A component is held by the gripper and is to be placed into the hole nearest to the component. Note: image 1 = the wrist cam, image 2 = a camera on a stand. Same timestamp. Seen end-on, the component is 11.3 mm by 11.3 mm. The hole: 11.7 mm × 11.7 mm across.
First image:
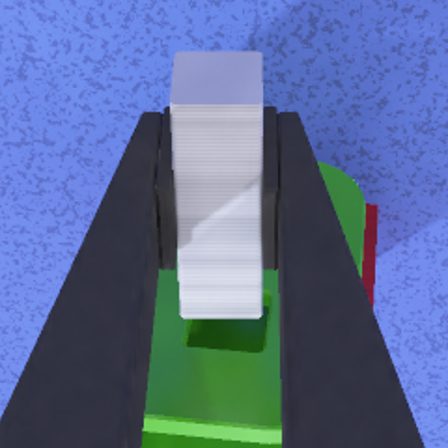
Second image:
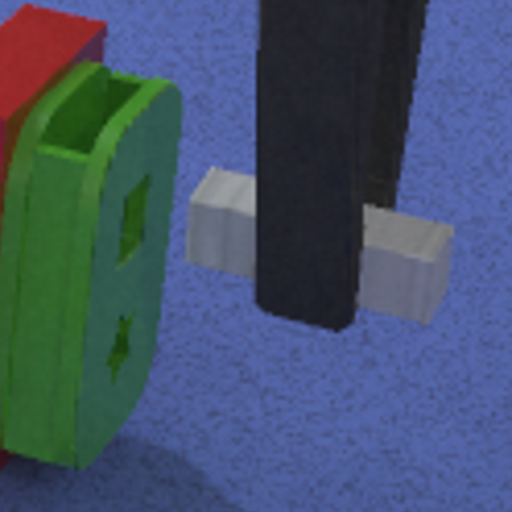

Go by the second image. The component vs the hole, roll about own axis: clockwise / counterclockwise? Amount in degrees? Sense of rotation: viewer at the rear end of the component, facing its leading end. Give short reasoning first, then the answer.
Across its leading end, its midline runs from (196, 246) to (201, 181)
Matched to the hole, that would run from (194, 248) to (202, 180)
So it's rolled about 7° counterclockwise
Answer: counterclockwise, 7 degrees

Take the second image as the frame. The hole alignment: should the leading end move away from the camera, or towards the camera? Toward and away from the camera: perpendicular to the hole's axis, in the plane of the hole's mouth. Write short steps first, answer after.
The second image: leading end at (198, 214), hole at (134, 221)
The first image: leading end at (222, 288), hole at (228, 317)
Let g be the gap along the axis, d the offset away from the second image's camera, and s the offset downward in the second image
s ≈ -3.4 mm
In the second image it looks 9.1 mm out along the axis: 0.97 g + 0.25 d = 9.1
In the first image it looks -0.8 mm across the axis (right is positive): -0.83 d + 0.56 s = -0.8
Solving: g = 9.7 mm, d = -1.3 mm
Answer: away

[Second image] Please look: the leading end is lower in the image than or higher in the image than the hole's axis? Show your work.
Leading end at (198, 214), hole at (134, 221)
Gap along the axis ≈ 9.7 mm
Pushed straight in, it lands at (137, 198)
Its miss has a component of 22.4 px up in the image
Scale that way ≈ 6.57 px/mm
Offset = 22.4 / 6.57 = 3.4 mm
Answer: higher

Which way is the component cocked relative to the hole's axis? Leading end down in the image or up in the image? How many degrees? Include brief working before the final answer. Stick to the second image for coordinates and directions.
Leading end at (198, 214)
30 mm back along its center line: (394, 263)
If it were straight, that would be at (394, 263)
The difference has a component of 0.0 px down in the image
At about 6.8 px/mm, that's 0.0 / 6.8 = 0.0 mm
Its rear end leans asin(0.0 / 30) = 0° that way
Answer: 0 degrees

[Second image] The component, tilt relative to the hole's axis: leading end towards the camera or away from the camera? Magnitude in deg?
0 degrees
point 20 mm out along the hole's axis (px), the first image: (226, 216)
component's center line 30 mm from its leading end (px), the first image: (218, 120)
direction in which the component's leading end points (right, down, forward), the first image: [0.00, 0.84, 0.54]
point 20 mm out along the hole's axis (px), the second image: (261, 253)
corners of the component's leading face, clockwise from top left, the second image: (213, 164), (207, 228), (184, 263), (189, 199)
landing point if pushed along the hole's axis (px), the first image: (223, 335)

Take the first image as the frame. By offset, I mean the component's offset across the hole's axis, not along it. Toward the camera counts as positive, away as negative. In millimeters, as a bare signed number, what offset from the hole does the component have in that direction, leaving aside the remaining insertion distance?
3.6

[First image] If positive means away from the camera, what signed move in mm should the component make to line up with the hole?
+3.6 mm
